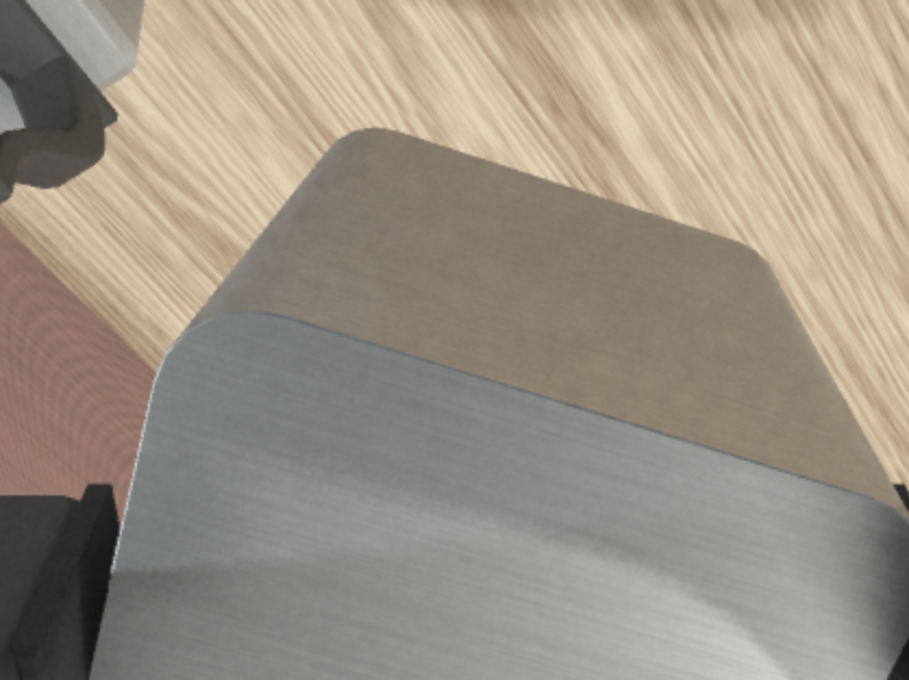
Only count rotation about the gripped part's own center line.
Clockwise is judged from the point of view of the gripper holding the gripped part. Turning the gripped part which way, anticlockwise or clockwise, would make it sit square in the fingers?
Anticlockwise
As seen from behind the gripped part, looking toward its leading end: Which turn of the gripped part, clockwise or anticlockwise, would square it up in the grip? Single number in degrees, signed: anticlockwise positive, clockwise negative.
17.5
